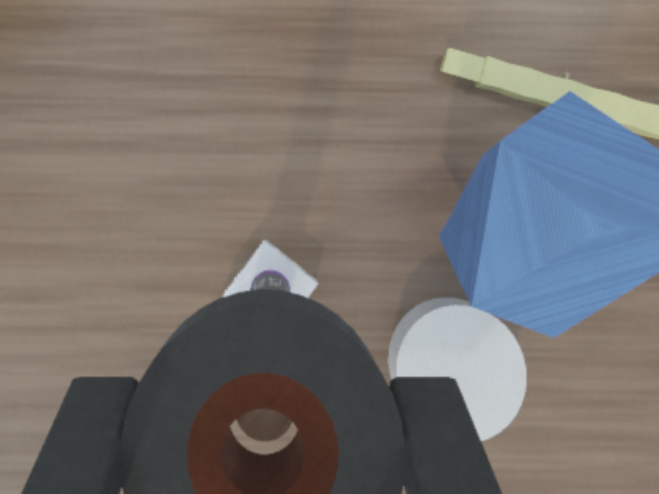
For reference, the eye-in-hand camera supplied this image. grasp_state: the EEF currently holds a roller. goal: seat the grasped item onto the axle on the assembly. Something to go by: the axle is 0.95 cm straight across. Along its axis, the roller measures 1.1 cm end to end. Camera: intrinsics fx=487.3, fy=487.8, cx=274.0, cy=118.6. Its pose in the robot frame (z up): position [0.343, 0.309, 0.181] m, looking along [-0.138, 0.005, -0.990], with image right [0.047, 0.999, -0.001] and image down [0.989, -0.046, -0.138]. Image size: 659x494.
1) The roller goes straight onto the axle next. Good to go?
Yes. It's lined up and straight, so guide it straight on.
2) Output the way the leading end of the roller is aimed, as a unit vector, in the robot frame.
[0.00, 0.00, -1.00]
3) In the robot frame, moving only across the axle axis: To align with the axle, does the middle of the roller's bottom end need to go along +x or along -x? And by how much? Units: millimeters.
0.2 mm +x
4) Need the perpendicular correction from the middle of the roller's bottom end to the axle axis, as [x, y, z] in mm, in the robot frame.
[0.2, 0.0, 0.0]
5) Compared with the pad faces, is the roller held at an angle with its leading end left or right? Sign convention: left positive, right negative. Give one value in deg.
-0.1
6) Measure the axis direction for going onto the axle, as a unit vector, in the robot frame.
[0.00, 0.00, -1.00]
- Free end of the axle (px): [264, 409]
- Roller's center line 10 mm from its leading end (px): [262, 450]
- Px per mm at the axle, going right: 6.3
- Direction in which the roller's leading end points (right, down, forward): [0.00, 0.14, 0.99]
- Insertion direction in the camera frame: [0.00, 0.14, 0.99]
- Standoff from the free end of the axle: 2.6 mm
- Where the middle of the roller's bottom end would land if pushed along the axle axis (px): [264, 407]
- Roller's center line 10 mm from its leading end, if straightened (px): [263, 450]
